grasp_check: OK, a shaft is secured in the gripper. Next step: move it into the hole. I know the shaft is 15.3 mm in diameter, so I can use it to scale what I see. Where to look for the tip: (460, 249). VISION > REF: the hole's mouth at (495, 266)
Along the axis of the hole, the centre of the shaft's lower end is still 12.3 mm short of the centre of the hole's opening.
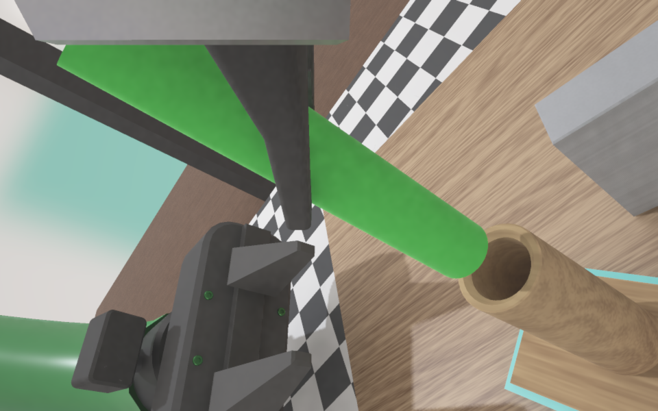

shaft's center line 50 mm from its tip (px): (309, 156)
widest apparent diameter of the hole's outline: 67 px
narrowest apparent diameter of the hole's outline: 55 px
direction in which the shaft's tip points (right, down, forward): [0.73, 0.41, 0.54]
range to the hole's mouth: 12.4 cm
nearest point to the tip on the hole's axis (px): (466, 249)
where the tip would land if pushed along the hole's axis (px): (489, 265)

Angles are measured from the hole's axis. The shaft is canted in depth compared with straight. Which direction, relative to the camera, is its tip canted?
Away from the camera

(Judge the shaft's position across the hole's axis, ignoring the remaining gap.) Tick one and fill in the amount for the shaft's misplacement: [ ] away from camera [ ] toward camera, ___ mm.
Away from camera, 1.8 mm

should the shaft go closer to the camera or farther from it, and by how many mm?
closer to the camera, 1.8 mm
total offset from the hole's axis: 2.0 mm
